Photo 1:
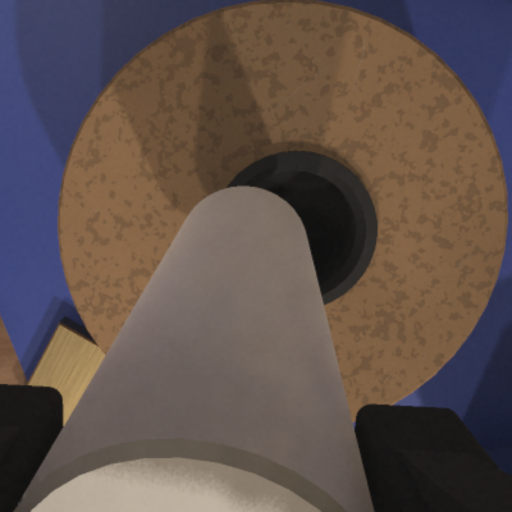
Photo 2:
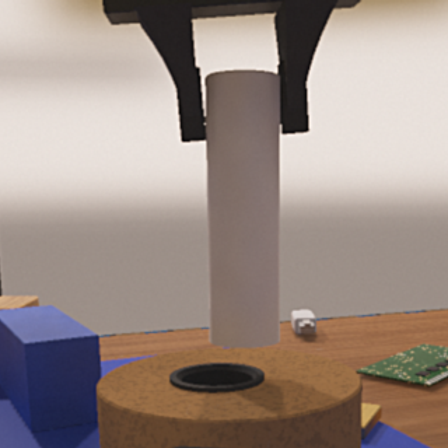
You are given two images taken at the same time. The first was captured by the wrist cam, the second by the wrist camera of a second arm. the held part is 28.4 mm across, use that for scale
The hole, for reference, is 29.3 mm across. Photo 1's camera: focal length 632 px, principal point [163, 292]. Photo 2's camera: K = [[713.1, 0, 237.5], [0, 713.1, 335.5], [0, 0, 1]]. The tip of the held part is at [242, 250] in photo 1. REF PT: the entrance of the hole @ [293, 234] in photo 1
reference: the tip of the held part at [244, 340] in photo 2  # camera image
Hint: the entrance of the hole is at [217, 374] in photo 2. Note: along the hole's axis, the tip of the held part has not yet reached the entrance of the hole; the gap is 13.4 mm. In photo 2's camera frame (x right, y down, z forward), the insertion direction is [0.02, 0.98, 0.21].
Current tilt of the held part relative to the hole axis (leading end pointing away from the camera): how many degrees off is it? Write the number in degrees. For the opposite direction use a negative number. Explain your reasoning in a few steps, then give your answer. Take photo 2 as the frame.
If it were straight, the held part would be seen about 77° from end-on
It's seen about 78° from end-on
Its rear end leans 78 - 77 = 1° away from the camera, so its leading end points toward the camera
Answer: -1

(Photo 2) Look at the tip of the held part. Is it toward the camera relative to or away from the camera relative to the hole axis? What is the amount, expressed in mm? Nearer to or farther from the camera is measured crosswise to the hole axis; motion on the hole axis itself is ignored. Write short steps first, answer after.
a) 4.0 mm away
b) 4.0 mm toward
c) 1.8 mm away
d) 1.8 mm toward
Photo 2: leading end at [244, 340], hole at [217, 374]
Photo 1: leading end at [242, 250], hole at [293, 234]
Let g be the gap along the axis, d the offset away from photo 2's camera, and s the offset to the right in photo 2
s ≈ 11.5 mm
In photo 2 it looks 13.4 mm out along the axis: 0.96 g + 0.27 d - 0.01 s = 13.4
In photo 1 it looks 1.0 mm out along the axis: 0.22 g + 0.92 d - 0.32 s = 1.0
Solving: g = 13.6 mm, d = 1.8 mm
Answer: c

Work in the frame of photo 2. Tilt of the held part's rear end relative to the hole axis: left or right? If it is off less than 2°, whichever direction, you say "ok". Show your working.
Leading end at [244, 340]
50 mm back along its center line: [243, 215]
If it were straight, that would be at [242, 215]
The difference has a component of 0.9 px right
At about 2.56 px/mm, that's 0.9 / 2.56 = 0.4 mm
Its rear end leans asin(0.4 / 50) = 0° that way
Answer: ok
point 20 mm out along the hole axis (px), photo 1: [297, 255]
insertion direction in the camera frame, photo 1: [0.15, -0.30, 0.94]
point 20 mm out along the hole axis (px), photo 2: [215, 326]
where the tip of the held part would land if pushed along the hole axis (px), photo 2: [245, 372]
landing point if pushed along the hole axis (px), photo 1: [243, 237]

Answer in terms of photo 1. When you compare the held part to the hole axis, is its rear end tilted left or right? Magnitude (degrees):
0°

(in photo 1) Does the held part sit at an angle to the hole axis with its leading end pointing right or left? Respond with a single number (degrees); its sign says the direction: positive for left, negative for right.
0

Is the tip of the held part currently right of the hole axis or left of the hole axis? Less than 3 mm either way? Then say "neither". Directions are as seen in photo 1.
left
